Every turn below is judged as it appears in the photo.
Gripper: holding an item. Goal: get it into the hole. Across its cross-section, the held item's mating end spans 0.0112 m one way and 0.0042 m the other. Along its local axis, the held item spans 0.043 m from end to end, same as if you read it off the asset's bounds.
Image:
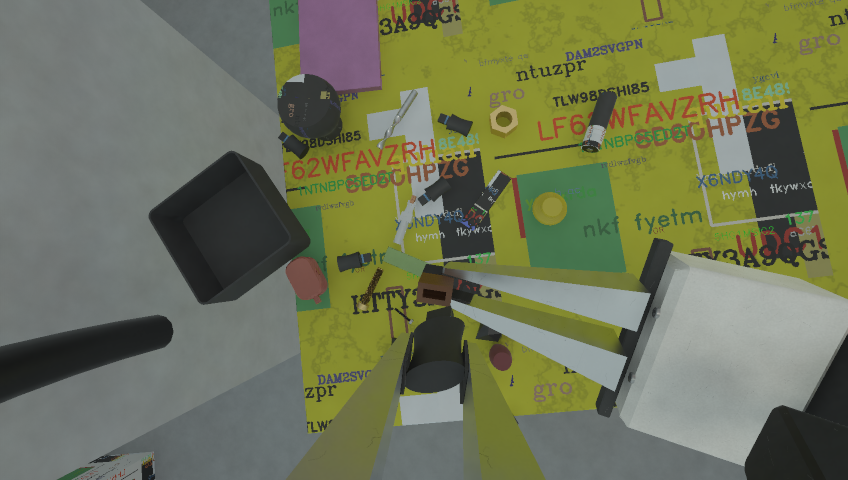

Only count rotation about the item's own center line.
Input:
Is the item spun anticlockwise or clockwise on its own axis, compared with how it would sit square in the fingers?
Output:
anticlockwise
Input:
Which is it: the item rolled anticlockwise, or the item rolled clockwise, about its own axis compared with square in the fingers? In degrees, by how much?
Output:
anticlockwise, 25.0°
